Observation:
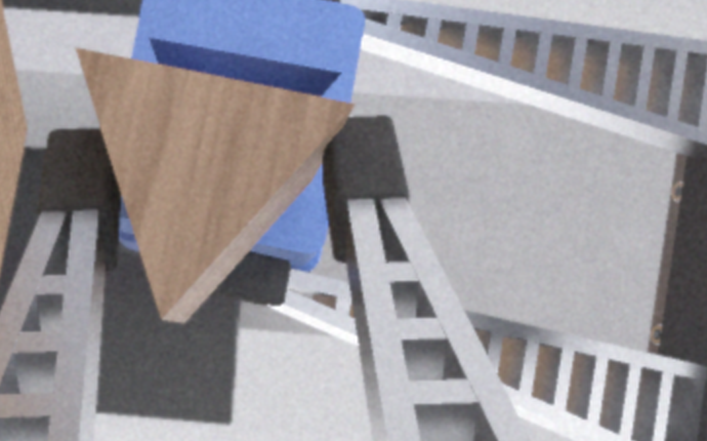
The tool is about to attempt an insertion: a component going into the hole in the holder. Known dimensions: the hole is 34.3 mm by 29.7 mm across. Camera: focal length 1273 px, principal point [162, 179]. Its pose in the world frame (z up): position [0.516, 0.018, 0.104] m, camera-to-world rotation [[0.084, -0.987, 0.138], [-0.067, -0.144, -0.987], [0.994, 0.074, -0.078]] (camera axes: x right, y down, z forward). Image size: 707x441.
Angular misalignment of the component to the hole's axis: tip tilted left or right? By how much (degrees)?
0°

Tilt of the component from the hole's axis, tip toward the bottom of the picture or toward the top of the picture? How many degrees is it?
up, 1°

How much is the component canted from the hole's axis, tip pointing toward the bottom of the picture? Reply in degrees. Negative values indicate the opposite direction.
-1

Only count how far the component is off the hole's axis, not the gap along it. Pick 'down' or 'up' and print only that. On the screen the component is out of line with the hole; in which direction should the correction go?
up

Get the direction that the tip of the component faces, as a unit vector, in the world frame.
[0.03, -1.00, -0.02]

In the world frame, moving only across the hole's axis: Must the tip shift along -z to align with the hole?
no

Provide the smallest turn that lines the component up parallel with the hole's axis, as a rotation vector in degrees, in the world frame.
[0, 0, -1]

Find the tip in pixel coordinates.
[207, 214]

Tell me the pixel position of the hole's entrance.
[234, 109]

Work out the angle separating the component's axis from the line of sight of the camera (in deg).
5°

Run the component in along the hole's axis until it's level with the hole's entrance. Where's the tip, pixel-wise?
[207, 216]

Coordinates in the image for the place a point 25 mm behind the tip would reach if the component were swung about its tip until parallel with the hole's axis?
[205, 195]
